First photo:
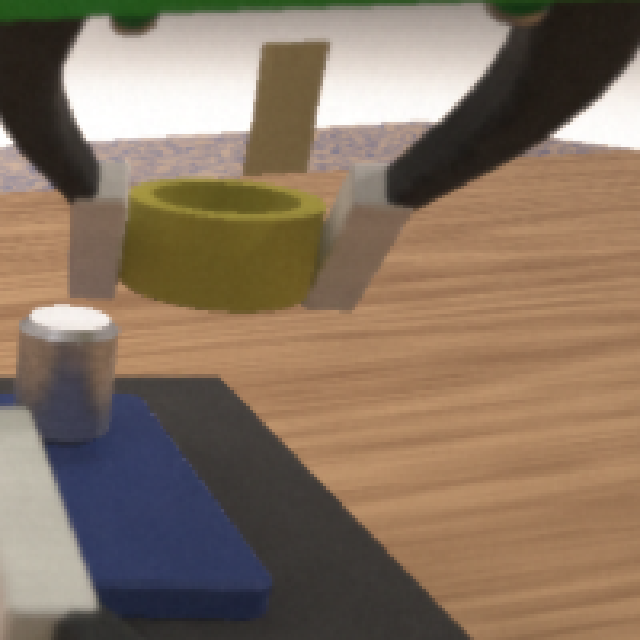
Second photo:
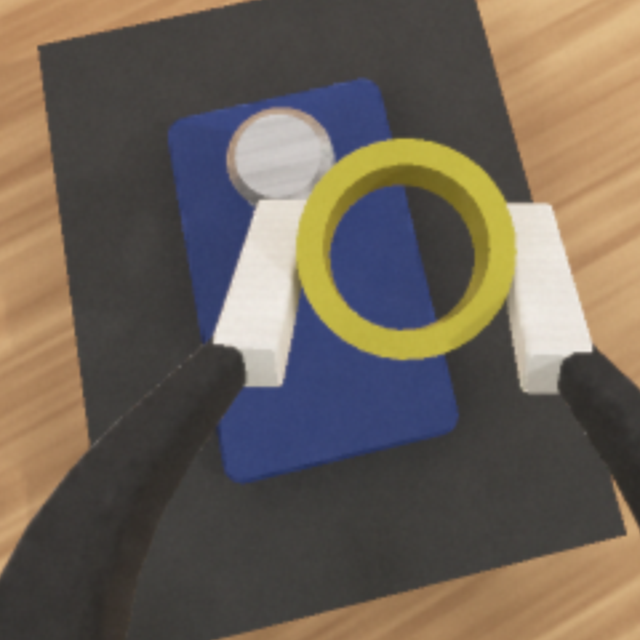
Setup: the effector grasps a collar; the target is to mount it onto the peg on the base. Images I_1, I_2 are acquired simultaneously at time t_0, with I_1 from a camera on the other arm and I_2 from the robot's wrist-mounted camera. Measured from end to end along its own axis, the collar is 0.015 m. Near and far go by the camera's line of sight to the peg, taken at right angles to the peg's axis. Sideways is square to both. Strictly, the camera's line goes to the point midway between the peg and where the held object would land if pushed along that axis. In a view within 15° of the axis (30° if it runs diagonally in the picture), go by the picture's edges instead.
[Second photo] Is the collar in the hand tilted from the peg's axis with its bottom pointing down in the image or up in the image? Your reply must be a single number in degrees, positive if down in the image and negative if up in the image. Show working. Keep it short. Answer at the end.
Bottom at (402, 256)
10 mm back along its center line: (405, 249)
If it were straight, that would be at (403, 247)
The difference has a component of 2.2 px down in the image
At about 6.97 px/mm, that's 2.2 / 6.97 = 0.3 mm
Its tail end leans asin(0.3 / 10) = 2° that way, so its bottom points up in the image
Answer: -2
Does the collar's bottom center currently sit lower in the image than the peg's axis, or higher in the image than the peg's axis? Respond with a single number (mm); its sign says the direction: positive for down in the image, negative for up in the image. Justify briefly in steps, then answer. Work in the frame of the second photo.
Bottom at (402, 256), peg at (278, 155)
Gap along the axis ≈ 14.1 mm
Pushed straight on, it lands at (401, 266)
Its miss has a component of 111.0 px down in the image
Scale that way ≈ 5.48 px/mm
Offset = 111.0 / 5.48 = 20.3 mm
Answer: 20.3
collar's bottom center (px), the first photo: (209, 284)
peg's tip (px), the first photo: (69, 317)
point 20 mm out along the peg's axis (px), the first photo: (78, 219)
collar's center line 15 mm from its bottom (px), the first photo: (224, 197)
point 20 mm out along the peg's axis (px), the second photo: (257, 120)
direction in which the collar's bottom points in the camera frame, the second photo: [-0.02, 0.19, 0.98]
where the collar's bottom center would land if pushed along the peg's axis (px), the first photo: (198, 360)
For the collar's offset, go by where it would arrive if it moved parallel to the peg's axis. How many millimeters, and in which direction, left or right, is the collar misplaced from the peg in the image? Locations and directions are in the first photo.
23.6 mm, right
